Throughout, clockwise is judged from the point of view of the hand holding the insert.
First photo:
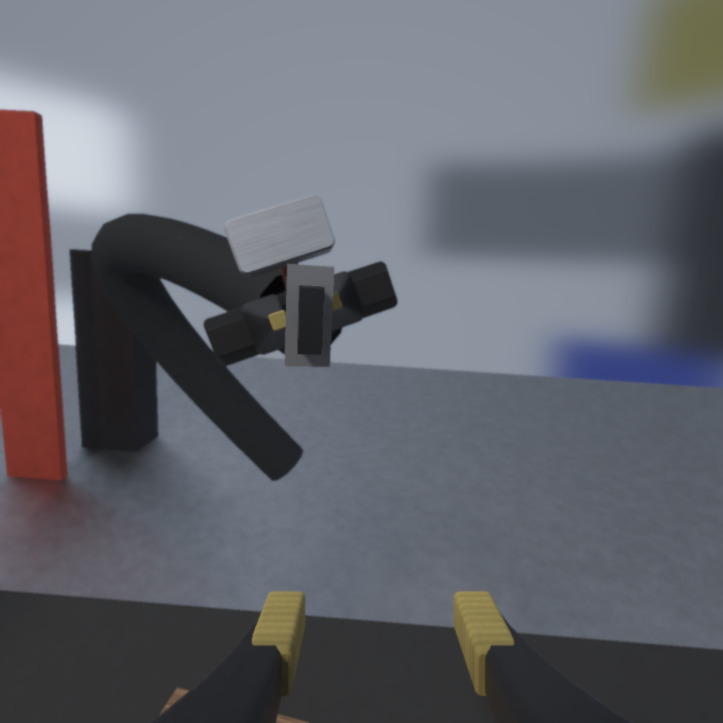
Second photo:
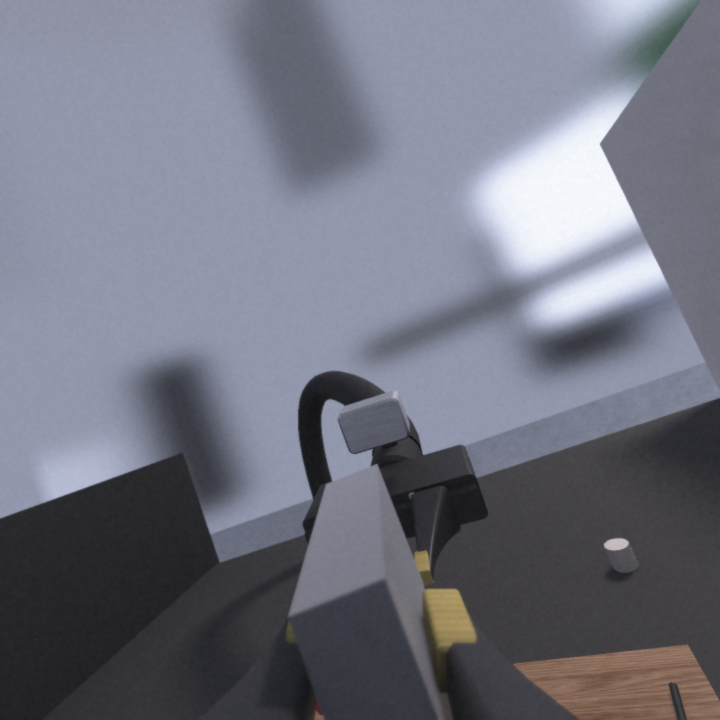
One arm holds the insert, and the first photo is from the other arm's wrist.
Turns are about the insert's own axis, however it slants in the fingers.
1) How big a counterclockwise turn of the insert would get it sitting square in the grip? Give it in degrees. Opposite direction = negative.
-21.4
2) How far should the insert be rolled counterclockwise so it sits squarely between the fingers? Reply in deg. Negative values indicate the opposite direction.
-21.4
